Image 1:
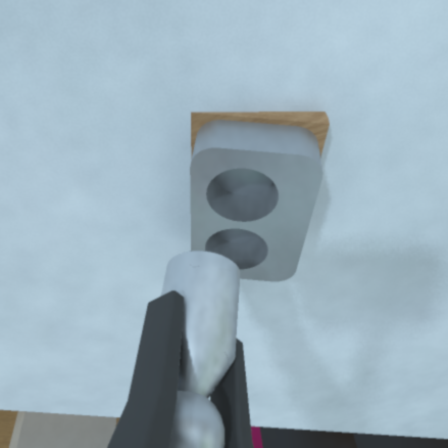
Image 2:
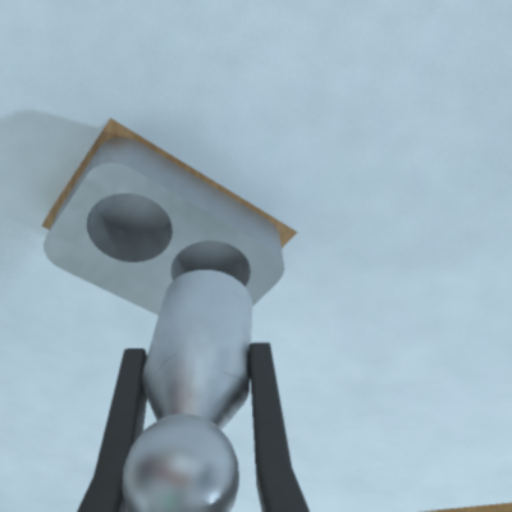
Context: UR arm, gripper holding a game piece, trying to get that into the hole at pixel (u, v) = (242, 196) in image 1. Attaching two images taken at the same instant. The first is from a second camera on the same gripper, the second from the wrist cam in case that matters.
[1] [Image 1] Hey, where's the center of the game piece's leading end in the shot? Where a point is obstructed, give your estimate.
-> (203, 270)

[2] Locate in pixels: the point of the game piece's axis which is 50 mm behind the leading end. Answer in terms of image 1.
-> (181, 439)

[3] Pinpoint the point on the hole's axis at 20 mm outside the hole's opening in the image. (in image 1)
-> (239, 236)

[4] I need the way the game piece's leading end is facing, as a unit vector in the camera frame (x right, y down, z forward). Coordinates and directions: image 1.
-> [0.08, -0.75, 0.65]

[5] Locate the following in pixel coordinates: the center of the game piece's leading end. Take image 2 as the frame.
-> (207, 304)

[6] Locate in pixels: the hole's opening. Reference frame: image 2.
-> (210, 272)

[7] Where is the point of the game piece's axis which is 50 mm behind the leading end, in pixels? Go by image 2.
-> (181, 478)

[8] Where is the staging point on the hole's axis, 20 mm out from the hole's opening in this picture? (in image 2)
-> (209, 315)

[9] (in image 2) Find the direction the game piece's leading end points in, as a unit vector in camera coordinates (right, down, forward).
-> [0.05, -0.49, 0.87]

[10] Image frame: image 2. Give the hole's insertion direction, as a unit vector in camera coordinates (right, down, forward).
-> [-0.02, -0.54, 0.84]

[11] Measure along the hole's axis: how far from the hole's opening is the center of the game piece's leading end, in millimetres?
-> 29.6 mm

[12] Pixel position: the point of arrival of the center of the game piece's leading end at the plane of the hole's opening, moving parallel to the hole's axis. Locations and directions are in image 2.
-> (210, 240)

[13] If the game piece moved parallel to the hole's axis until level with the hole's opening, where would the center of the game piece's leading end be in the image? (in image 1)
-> (212, 209)

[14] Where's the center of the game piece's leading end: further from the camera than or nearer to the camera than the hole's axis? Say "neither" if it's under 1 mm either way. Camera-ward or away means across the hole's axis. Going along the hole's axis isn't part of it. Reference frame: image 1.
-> Further

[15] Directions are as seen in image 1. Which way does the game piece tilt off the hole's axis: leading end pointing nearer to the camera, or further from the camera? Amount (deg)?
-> Nearer, 6 deg

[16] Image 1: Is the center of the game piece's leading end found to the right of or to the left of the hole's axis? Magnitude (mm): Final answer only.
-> Left, 11.0 mm

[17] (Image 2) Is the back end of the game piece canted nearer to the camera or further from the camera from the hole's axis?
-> Nearer

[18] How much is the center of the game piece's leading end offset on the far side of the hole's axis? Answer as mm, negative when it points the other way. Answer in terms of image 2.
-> -13.7
